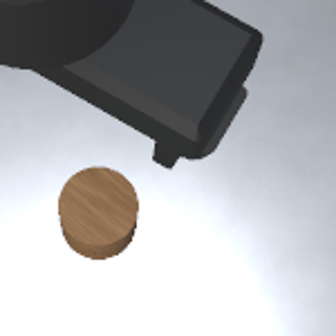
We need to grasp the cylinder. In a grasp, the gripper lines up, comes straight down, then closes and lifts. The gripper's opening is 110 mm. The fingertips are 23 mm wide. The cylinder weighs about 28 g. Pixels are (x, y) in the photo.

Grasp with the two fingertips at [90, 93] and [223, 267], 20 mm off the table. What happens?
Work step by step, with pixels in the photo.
Way in: clear.
Between the pads: nothing. They close 3 mm to the side of it.
Answer: The fingers miss it, and close on air.
